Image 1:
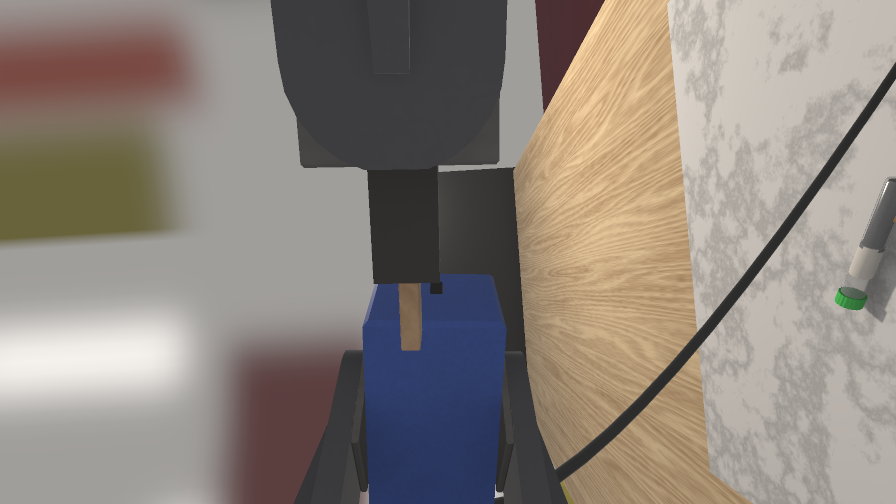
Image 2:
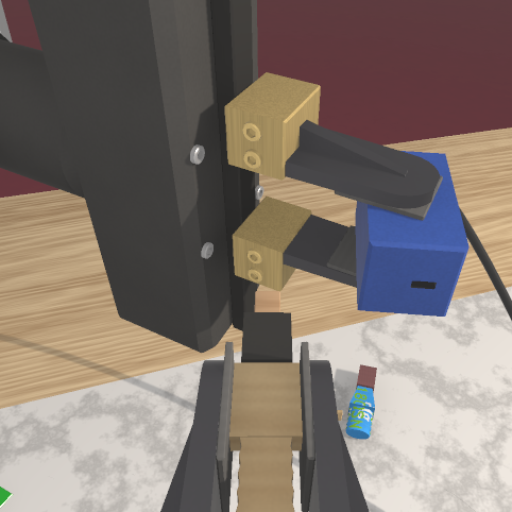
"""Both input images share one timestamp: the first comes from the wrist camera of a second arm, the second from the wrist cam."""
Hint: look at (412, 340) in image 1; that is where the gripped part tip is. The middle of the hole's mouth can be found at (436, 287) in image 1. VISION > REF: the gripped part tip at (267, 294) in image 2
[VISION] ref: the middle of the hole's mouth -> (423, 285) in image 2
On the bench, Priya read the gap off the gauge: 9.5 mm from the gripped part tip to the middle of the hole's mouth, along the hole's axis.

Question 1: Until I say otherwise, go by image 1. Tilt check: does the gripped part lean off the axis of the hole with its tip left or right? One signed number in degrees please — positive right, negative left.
2.1

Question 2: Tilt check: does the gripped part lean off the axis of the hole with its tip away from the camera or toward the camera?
Toward

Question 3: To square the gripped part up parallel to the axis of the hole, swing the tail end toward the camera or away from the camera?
Toward

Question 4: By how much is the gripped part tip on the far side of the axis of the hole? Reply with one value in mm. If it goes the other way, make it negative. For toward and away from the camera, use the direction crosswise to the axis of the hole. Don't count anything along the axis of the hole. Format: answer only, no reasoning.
-37.1

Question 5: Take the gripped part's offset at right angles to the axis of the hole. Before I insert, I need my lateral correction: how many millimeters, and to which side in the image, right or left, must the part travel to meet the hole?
3.5 mm, right

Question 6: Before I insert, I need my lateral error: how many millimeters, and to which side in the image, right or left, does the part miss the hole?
3.5 mm, left
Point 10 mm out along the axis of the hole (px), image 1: (437, 239)
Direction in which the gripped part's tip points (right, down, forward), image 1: [0.02, 0.97, 0.25]
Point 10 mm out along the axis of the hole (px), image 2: (428, 316)
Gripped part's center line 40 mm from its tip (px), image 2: (265, 460)
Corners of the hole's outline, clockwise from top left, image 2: (412, 280), (436, 282), (434, 289), (410, 287)
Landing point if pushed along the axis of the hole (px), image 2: (271, 265)
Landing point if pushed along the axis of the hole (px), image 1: (412, 406)
